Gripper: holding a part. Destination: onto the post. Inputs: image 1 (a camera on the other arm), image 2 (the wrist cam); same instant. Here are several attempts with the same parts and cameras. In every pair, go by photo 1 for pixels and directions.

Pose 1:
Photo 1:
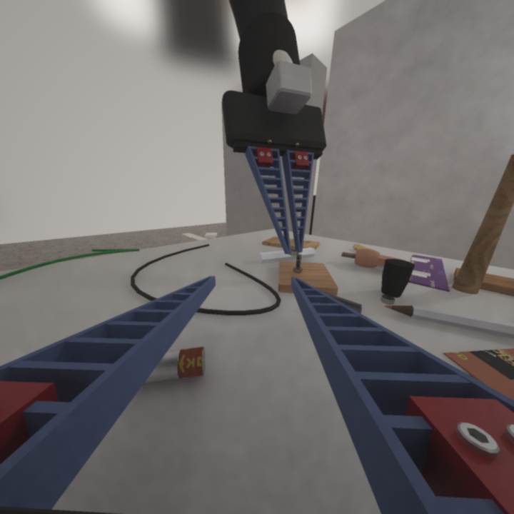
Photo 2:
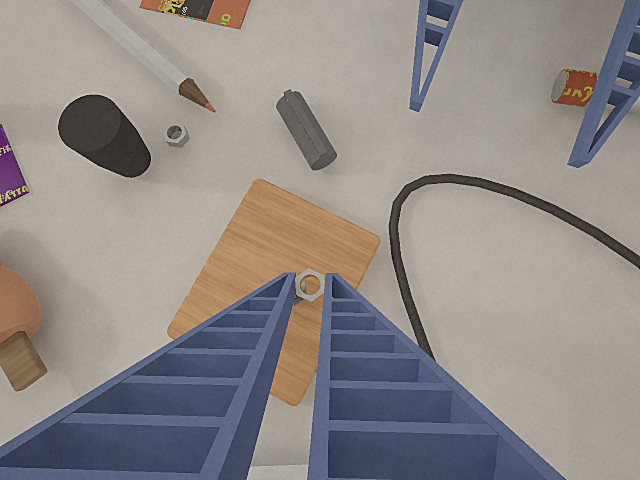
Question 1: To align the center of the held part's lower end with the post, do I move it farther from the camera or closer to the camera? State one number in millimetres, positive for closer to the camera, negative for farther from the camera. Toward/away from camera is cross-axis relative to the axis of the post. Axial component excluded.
-4

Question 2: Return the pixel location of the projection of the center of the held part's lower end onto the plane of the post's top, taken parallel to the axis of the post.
(293, 255)

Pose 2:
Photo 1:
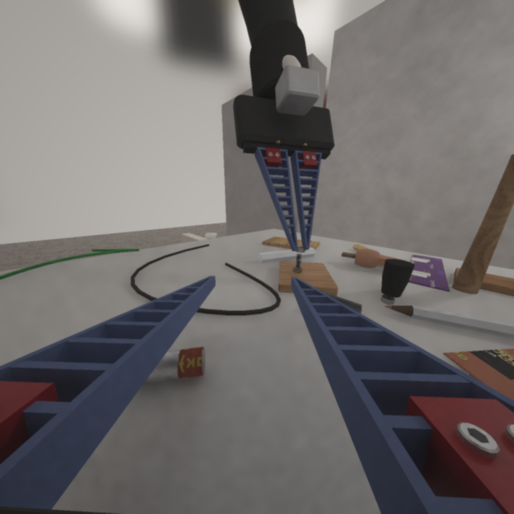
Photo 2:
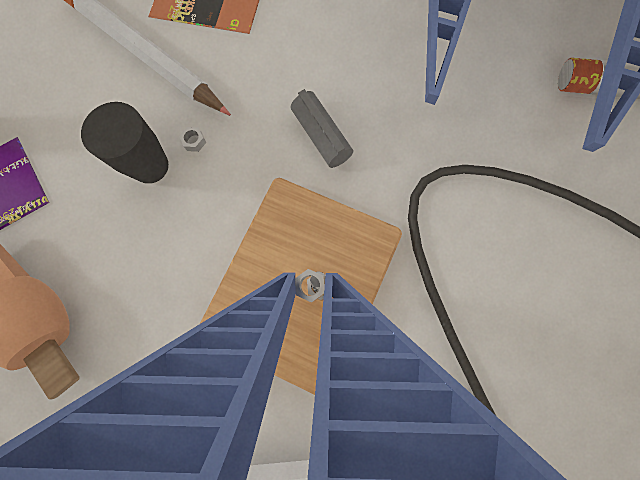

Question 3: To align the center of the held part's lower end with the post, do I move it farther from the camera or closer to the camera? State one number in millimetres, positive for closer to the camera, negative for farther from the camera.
3

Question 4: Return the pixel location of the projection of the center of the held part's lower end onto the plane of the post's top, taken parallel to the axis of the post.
(299, 253)

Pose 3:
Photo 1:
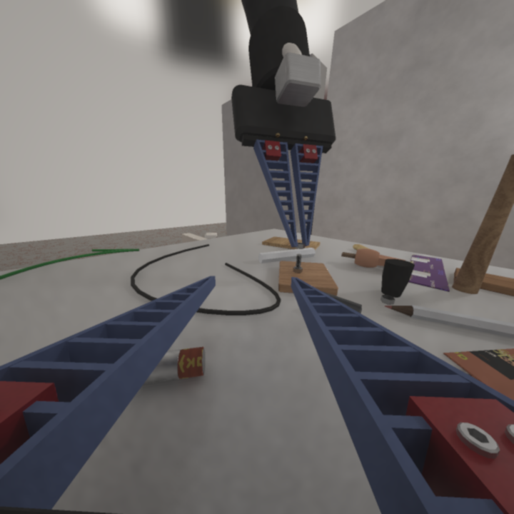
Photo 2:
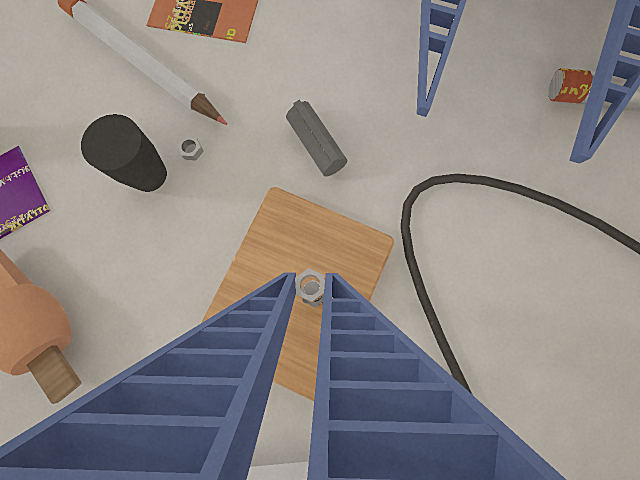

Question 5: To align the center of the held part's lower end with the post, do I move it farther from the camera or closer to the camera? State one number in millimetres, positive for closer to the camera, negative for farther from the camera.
0

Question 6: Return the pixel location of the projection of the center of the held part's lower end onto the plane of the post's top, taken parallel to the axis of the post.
(299, 254)

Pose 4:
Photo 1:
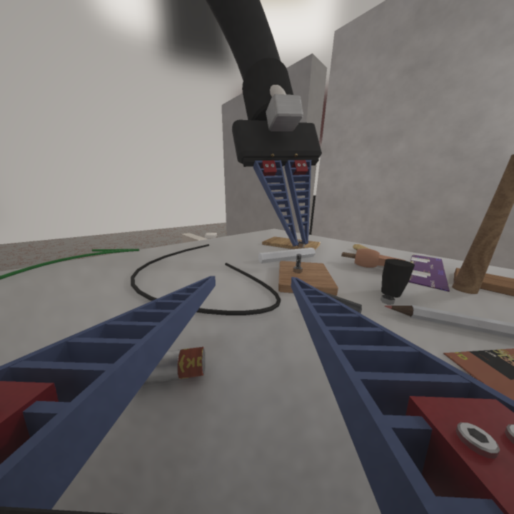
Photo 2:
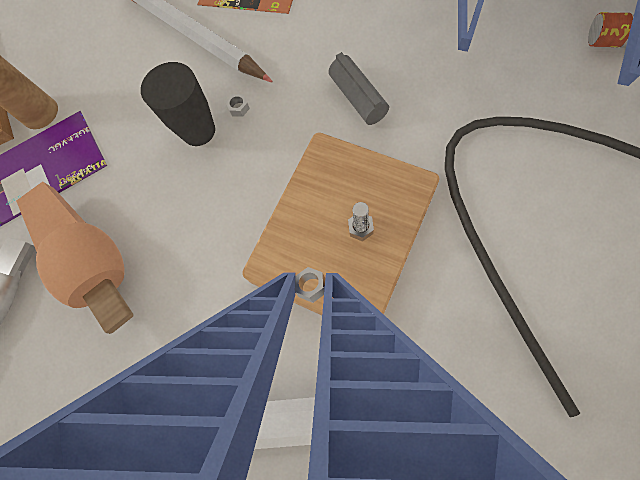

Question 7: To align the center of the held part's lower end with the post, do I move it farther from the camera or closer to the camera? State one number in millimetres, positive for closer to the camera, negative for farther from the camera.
34

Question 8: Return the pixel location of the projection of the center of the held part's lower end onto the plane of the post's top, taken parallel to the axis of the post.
(299, 247)
